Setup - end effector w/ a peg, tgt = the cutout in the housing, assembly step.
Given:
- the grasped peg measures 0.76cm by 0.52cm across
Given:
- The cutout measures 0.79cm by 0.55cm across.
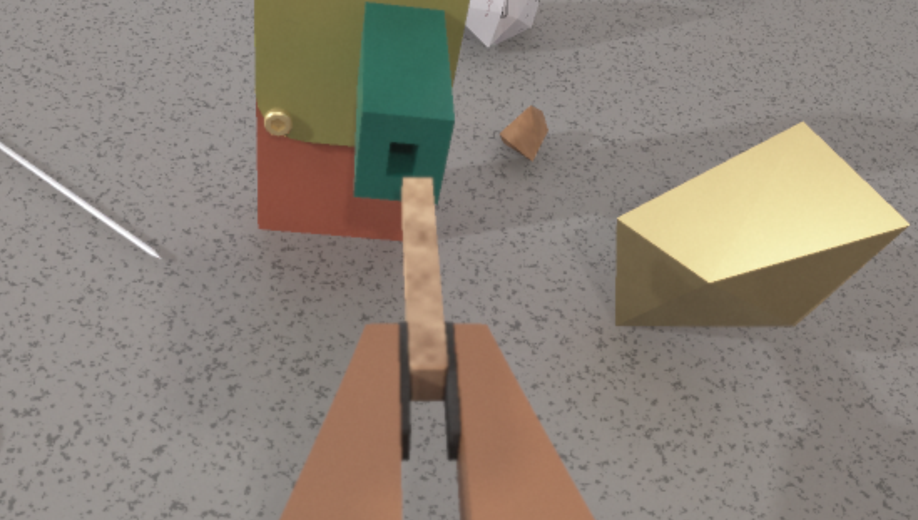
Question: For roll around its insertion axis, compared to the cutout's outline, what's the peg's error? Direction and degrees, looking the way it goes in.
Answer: Counterclockwise 6°

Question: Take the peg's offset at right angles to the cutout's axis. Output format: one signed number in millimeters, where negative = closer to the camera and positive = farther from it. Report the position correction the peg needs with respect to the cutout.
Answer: 1.2

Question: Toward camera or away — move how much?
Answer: 1.2 mm away from the camera.

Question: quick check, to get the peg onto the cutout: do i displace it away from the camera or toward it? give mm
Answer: away from the camera, 1.2 mm

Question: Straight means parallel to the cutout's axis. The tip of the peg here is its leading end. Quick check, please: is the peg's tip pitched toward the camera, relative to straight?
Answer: No

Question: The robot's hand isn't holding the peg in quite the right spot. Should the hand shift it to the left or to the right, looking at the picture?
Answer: It should shift it to the left.

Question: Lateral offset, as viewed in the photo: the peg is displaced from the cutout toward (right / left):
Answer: Right

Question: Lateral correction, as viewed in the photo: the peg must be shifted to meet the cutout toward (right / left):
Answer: Left
